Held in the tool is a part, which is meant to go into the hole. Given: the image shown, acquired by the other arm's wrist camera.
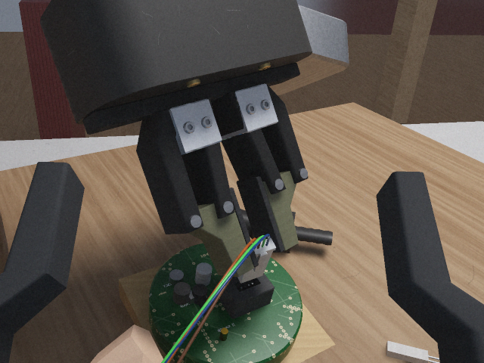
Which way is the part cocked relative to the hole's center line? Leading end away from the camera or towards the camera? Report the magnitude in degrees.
14° away
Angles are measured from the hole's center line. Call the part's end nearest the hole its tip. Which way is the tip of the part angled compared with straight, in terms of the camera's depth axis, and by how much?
Away from the camera, 14°
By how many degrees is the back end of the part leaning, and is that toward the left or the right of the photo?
3°, toward the right.
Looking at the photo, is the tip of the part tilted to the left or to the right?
To the left.
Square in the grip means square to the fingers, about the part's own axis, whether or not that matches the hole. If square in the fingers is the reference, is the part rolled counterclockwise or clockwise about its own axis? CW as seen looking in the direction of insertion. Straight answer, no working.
Clockwise
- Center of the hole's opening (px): (247, 283)
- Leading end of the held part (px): (249, 275)
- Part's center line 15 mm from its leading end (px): (255, 259)
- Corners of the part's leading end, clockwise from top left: (236, 275), (258, 267), (262, 276), (240, 283)
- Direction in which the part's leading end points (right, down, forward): [-0.15, 0.61, 0.78]
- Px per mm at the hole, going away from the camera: 1.7
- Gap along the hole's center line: 0.005 m
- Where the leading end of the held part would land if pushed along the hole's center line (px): (247, 283)
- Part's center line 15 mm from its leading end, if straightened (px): (254, 252)
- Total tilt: 14°
